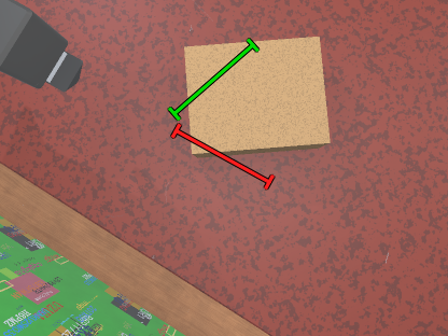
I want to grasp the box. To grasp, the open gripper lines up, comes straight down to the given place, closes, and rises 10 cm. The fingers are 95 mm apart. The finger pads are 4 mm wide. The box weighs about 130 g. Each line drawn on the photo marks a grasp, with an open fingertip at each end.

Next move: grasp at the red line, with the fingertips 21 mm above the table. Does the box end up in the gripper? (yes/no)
no
